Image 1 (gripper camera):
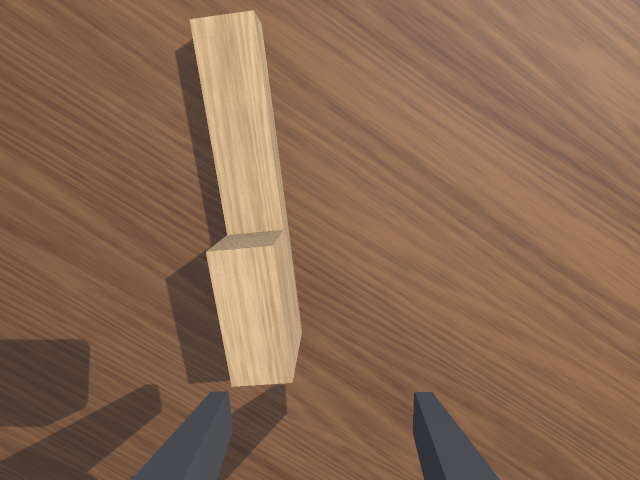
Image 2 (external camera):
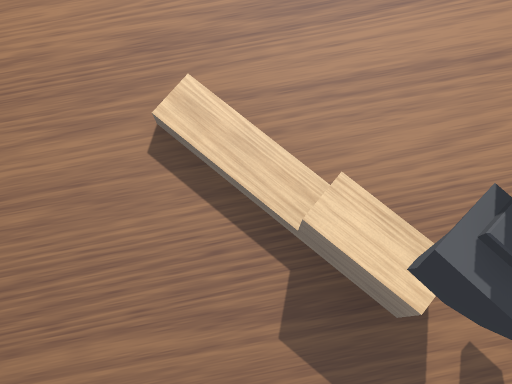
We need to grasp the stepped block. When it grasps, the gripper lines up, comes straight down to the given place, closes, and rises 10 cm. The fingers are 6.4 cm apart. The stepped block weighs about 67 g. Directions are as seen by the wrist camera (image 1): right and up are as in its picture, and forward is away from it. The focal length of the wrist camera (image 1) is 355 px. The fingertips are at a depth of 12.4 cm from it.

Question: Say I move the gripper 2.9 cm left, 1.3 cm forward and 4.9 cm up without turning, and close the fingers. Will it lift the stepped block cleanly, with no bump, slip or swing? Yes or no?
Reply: No

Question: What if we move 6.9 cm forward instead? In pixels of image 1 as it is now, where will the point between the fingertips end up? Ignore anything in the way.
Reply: (320, 350)

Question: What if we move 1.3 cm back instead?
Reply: (320, 431)

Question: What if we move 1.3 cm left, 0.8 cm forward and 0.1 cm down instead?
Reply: (284, 403)

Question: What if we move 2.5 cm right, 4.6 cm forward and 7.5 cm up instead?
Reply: (373, 207)

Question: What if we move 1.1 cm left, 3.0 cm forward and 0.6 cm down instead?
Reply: (295, 392)

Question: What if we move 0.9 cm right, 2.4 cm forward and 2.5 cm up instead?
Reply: (341, 323)

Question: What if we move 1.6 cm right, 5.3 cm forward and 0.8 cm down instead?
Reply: (351, 376)
